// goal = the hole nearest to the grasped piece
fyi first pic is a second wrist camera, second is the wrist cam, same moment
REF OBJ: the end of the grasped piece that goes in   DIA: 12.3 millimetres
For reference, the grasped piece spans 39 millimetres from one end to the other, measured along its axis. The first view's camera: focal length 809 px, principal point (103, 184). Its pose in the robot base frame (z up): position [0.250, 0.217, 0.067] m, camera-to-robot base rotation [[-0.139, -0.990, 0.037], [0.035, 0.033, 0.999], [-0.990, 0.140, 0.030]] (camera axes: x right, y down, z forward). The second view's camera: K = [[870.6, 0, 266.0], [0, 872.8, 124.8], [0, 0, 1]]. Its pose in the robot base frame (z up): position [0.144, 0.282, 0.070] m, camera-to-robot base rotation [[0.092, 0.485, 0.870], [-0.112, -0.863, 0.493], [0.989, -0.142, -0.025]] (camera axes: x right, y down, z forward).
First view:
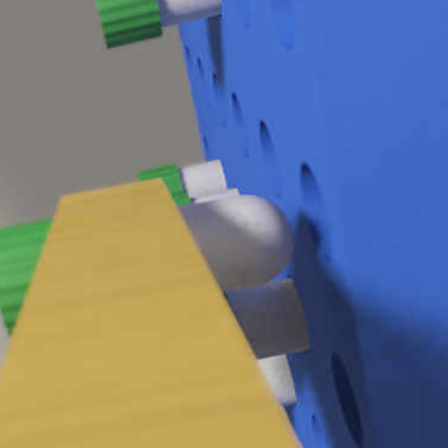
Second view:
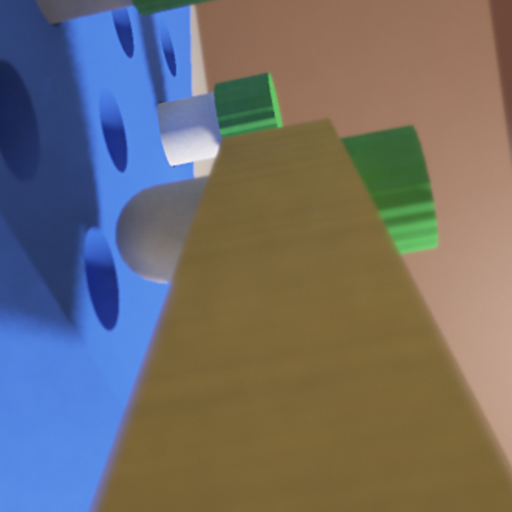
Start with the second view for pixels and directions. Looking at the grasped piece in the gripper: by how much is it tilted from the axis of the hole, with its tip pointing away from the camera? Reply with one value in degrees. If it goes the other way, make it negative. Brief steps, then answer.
If it were straight, the grasped piece would be seen about 74° from end-on
It's seen about 76° from end-on
Its back end leans 76 - 74 = 2° away from the camera, so its tip points towards the camera
Answer: -2

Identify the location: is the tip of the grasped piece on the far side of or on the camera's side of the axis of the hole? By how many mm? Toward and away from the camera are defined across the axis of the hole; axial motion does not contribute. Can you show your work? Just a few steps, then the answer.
The second view: tip at (117, 241), hole at (102, 278)
The first view: tip at (291, 232), hole at (315, 212)
Let g be the gap along the axis, d the offset away from the second view's camera, and s the offset downward in the second view
s ≈ -4.1 mm
In the second view it looks 2.6 mm out along the axis: 0.96 g + 0.29 d + 0.01 s = 2.6
In the first view it looks 1.9 mm across the axis (down is positive): -0.94 d - 0.35 s = 1.9
Solving: g = 2.9 mm, d = -0.5 mm
Answer: 0.5 mm to the camera's side

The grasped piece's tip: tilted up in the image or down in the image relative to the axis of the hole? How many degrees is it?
1 deg up
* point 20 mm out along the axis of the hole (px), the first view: (161, 246)
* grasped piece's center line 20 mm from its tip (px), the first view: (142, 259)
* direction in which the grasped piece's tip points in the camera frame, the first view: [0.98, -0.18, -0.05]
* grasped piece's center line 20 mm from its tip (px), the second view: (274, 212)
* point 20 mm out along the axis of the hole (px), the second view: (257, 247)
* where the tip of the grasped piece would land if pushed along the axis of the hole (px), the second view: (95, 245)
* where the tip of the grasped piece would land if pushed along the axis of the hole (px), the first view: (313, 227)
